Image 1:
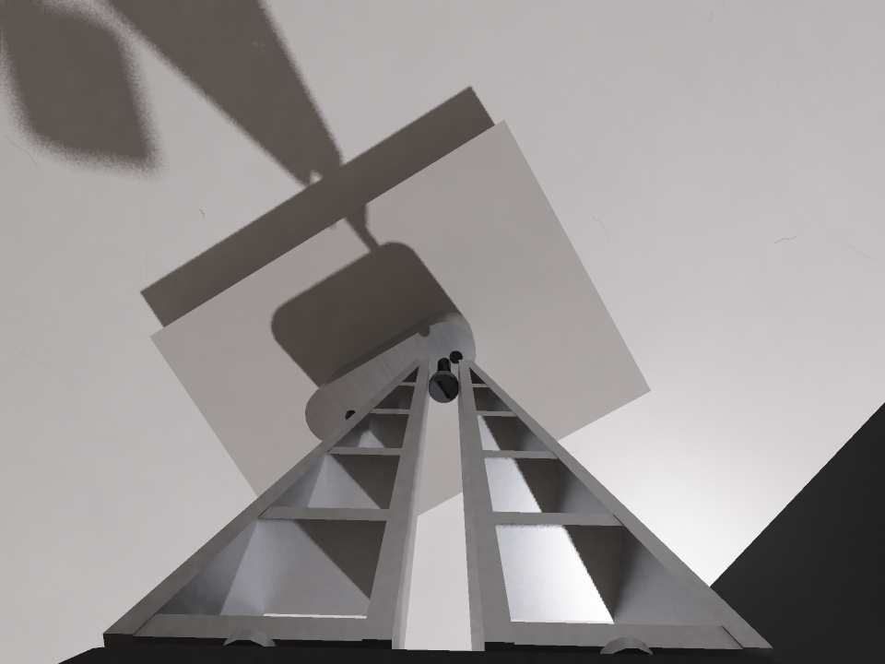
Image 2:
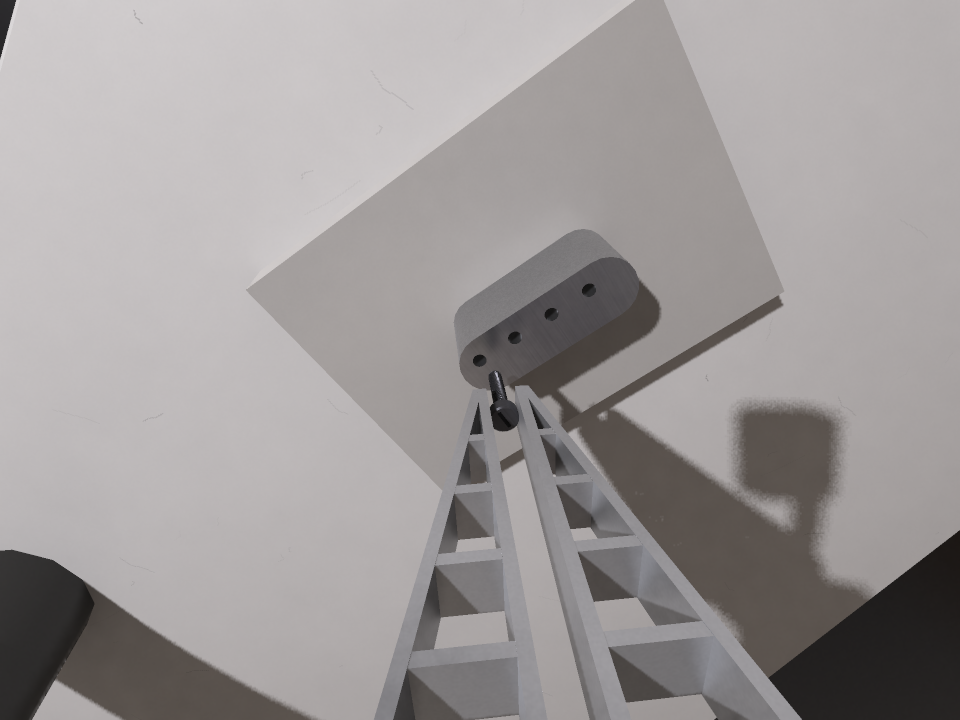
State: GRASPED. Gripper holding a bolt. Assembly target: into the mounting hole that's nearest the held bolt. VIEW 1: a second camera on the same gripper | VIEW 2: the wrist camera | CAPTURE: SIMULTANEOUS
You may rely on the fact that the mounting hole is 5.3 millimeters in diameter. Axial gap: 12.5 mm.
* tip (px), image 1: [444, 363]
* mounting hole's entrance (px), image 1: [455, 357]
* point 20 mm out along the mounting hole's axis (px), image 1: [455, 369]
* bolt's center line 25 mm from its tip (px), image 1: [443, 384]
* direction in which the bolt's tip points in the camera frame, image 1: [0.00, -0.20, 0.98]
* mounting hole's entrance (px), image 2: [479, 360]
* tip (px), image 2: [494, 376]
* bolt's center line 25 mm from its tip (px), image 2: [502, 412]
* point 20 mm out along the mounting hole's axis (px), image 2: [485, 387]
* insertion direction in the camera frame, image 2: [-0.10, -0.47, 0.88]
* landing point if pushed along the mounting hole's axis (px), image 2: [490, 359]
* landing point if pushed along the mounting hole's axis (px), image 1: [444, 356]
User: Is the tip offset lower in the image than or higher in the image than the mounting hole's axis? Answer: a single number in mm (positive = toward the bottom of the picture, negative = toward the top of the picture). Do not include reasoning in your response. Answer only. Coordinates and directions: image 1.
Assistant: 0
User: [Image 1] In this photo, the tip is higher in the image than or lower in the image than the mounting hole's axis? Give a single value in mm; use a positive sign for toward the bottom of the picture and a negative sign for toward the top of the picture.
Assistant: 0
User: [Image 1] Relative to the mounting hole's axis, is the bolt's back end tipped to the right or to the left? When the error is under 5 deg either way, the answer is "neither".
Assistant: neither
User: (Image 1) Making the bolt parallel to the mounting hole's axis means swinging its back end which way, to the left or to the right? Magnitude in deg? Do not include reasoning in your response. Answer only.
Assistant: left, 1.0 deg
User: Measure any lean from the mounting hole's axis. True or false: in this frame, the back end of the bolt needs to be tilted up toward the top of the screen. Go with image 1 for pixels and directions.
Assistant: True
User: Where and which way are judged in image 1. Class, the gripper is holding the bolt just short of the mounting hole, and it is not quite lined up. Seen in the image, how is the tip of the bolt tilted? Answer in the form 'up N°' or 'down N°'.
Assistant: up 2.5°
